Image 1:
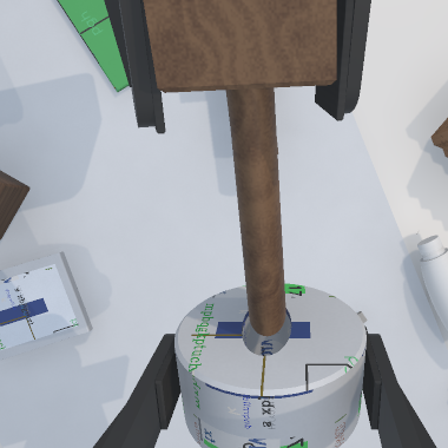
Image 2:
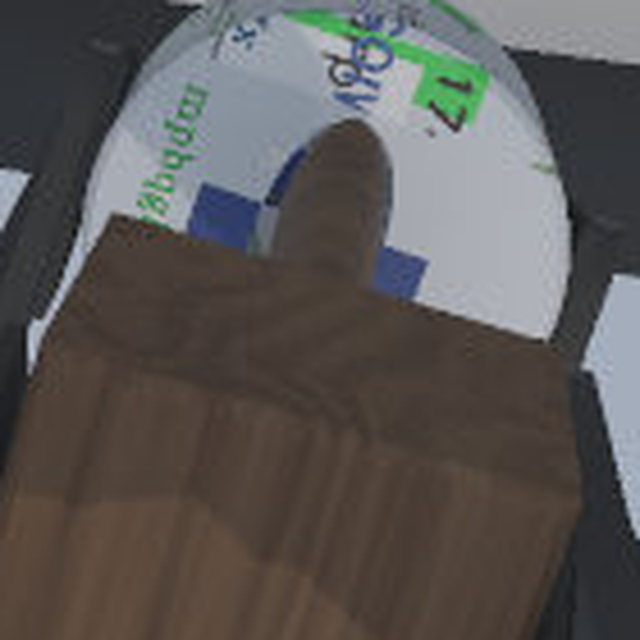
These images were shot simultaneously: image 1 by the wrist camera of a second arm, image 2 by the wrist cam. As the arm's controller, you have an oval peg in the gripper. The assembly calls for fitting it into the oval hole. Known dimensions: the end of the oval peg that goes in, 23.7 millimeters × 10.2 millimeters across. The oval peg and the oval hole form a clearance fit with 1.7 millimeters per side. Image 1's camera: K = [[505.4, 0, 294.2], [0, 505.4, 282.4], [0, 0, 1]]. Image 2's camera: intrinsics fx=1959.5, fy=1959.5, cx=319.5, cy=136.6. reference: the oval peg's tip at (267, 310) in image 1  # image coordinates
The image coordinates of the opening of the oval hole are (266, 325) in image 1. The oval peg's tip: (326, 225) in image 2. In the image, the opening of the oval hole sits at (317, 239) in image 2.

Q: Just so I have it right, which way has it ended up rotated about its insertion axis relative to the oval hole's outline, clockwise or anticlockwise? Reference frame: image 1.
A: Anticlockwise

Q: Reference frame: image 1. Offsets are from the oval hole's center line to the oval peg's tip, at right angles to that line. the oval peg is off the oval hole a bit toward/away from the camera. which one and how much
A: away, 3 mm

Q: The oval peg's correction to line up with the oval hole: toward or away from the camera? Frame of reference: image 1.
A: Toward

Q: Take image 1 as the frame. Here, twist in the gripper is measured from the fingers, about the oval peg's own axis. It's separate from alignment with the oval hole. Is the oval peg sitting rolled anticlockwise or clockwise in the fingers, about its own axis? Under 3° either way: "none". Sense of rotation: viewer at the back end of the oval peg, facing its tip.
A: clockwise

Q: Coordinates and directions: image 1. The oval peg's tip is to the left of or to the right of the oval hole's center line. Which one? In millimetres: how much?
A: 0 mm

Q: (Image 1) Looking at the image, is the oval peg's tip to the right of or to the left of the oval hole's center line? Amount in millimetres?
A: 0 mm

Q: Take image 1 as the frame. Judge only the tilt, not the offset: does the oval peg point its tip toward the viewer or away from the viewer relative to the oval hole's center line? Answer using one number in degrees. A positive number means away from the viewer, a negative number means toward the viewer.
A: 0.6

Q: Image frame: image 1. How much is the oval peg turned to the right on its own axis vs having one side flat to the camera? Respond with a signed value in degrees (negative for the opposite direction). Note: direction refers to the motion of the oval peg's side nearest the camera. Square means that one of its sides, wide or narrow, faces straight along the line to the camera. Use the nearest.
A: -1.8

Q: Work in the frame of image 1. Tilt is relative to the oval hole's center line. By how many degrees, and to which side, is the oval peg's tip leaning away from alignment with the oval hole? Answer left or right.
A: 2.1 degrees, right

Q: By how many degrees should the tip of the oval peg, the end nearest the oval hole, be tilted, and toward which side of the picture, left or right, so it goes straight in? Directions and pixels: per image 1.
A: 2.1° to the left
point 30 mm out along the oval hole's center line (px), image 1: (263, 223)
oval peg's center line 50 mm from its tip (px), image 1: (253, 124)
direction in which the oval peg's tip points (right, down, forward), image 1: [0.04, 0.86, 0.50]
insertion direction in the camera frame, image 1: [0.00, 0.87, 0.49]
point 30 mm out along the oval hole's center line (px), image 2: (307, 344)
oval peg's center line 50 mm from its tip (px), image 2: (285, 421)
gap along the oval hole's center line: 3 mm
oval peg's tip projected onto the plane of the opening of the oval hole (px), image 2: (327, 216)
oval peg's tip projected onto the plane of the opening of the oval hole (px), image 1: (267, 319)

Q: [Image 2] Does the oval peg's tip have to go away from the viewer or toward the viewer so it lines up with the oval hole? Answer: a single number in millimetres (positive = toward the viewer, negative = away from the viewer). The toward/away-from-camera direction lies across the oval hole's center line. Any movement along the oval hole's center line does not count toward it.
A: -3

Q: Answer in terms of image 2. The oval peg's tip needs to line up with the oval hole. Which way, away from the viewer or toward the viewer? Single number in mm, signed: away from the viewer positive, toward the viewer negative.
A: 3
